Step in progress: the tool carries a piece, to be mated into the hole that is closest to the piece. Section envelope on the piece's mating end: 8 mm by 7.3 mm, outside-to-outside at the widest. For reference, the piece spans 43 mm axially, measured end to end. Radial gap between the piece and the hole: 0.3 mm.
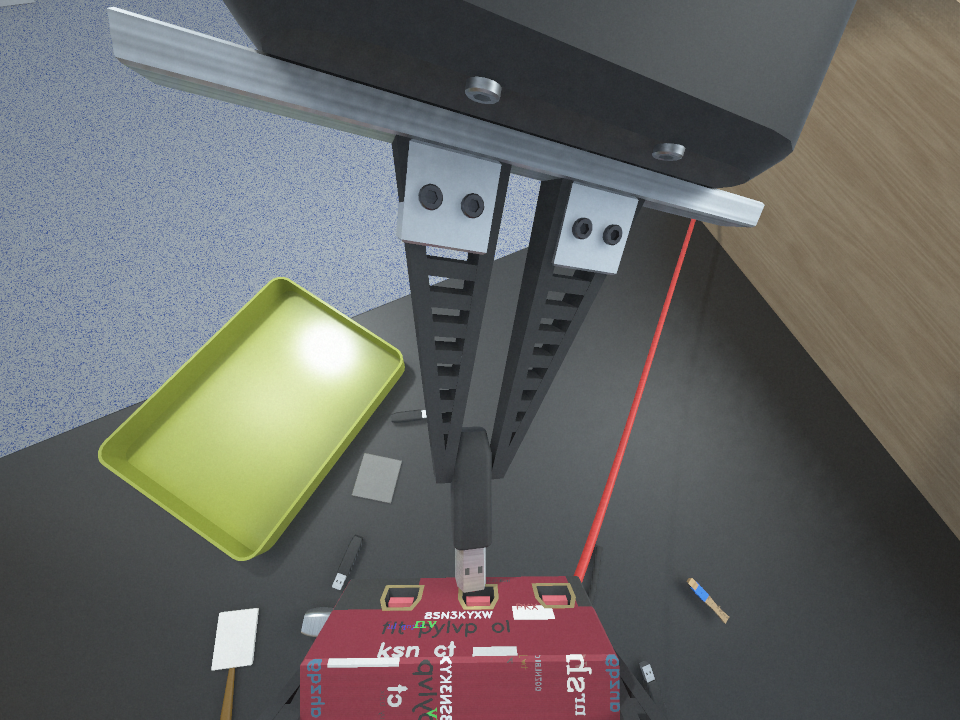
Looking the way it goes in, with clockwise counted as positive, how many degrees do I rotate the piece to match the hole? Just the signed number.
+12
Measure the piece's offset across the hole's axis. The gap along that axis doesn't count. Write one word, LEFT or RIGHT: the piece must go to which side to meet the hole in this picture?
RIGHT
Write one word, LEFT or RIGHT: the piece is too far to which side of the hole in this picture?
LEFT
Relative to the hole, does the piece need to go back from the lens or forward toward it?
Forward toward the lens, 3.2 mm.
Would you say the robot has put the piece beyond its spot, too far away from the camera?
Yes
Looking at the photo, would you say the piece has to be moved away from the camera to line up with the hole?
No
